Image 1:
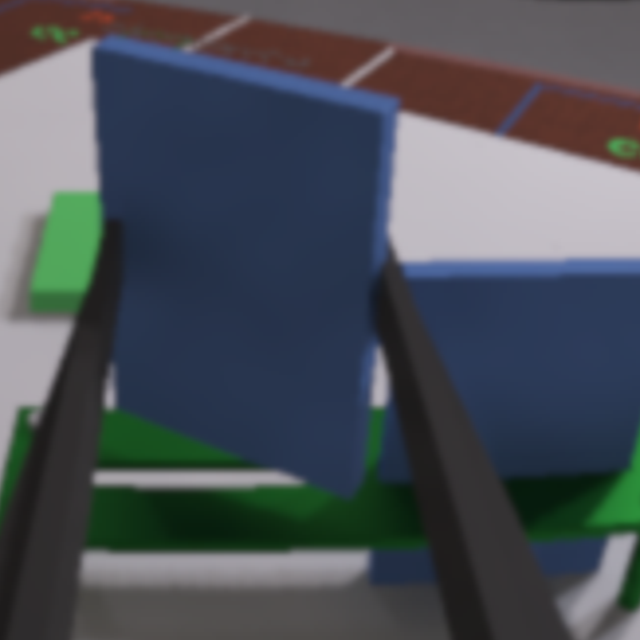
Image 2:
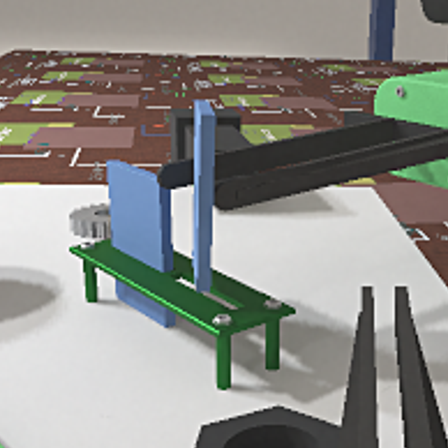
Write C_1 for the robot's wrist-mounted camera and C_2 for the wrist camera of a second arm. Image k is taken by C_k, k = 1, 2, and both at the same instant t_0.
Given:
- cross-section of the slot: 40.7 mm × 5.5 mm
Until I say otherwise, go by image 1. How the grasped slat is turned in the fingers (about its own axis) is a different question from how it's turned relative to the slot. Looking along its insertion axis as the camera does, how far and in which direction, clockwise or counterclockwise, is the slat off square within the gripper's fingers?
It's 31° clockwise off square in the fingers.
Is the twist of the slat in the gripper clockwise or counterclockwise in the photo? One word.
clockwise
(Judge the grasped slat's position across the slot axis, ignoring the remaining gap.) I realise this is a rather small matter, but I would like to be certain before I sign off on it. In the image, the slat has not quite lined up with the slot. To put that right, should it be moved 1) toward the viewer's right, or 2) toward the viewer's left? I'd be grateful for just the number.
2
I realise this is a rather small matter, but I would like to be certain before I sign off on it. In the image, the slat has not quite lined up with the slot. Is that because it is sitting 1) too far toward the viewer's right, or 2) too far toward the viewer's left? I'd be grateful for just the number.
1
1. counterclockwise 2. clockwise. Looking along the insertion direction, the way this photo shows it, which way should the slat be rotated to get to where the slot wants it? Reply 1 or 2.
1
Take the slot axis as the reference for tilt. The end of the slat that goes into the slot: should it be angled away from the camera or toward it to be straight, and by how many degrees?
Toward the camera, 3°
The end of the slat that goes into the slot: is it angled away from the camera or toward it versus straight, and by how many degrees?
Away from the camera, 3°
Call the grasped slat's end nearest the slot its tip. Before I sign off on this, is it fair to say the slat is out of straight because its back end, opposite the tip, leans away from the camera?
No
